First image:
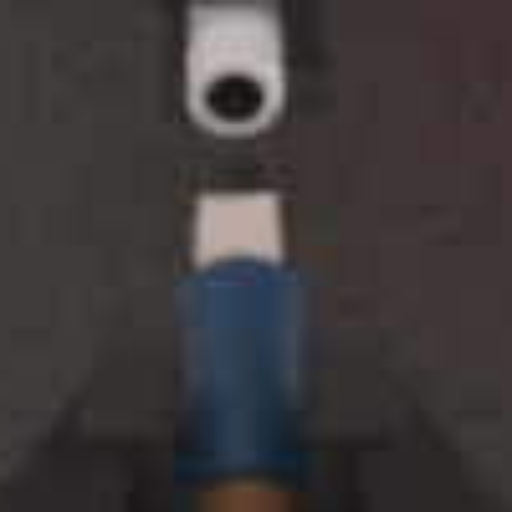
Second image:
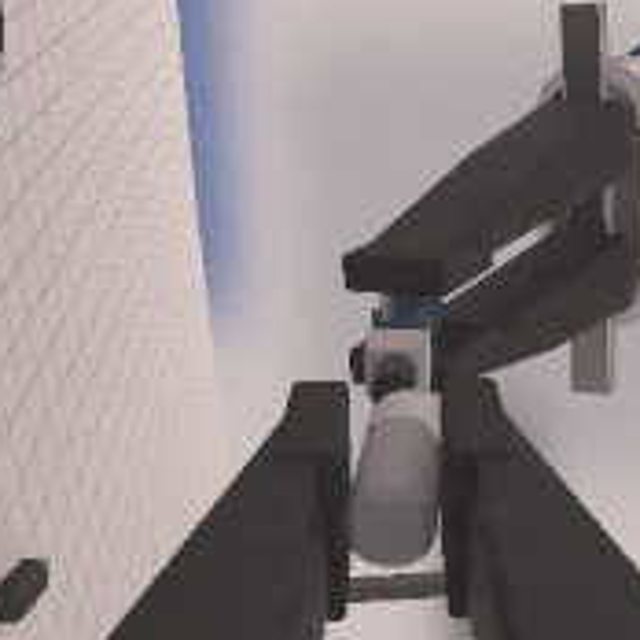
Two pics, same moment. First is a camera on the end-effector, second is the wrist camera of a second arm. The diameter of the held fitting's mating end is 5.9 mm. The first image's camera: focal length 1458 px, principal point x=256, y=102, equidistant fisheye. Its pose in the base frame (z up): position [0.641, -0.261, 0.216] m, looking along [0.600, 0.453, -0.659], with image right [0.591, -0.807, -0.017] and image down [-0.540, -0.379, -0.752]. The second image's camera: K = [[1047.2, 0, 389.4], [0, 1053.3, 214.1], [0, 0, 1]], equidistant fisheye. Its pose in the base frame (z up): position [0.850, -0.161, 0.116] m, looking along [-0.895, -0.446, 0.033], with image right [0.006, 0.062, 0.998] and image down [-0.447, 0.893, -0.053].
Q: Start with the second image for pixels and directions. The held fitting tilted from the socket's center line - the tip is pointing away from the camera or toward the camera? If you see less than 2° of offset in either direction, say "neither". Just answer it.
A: neither

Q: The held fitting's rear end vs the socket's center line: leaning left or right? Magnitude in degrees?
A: 0°

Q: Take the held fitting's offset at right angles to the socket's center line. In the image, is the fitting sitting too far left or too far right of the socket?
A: Left

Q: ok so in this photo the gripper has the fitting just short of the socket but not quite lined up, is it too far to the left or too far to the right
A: too far to the left
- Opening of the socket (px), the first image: x=235, y=98
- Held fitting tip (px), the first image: x=239, y=182
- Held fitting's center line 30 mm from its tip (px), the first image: x=242, y=411
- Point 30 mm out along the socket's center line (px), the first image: x=237, y=300
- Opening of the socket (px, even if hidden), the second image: x=407, y=425
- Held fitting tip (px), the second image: x=391, y=393
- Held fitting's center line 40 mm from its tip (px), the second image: x=410, y=308
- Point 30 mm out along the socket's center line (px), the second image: x=420, y=347
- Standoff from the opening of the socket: 10.3 mm
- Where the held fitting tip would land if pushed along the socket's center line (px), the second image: x=384, y=423
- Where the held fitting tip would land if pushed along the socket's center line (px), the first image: x=238, y=120
